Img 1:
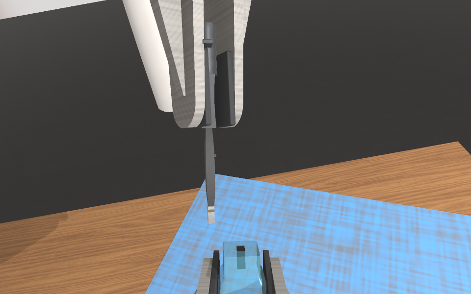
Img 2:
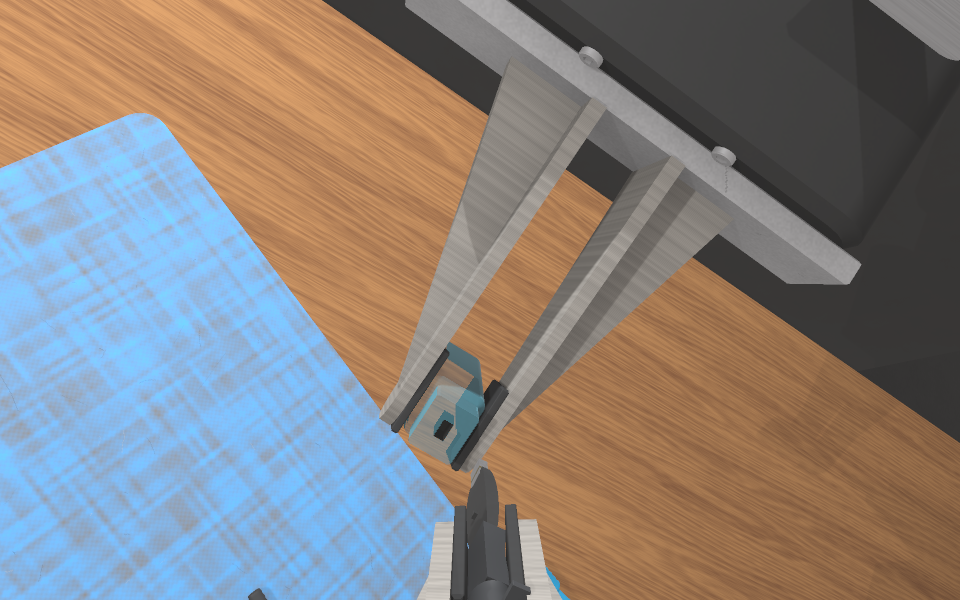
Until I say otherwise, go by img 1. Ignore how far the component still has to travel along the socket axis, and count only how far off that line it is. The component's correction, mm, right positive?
8.1 mm
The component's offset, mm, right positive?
-8.1 mm
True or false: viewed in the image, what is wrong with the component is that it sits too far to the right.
False
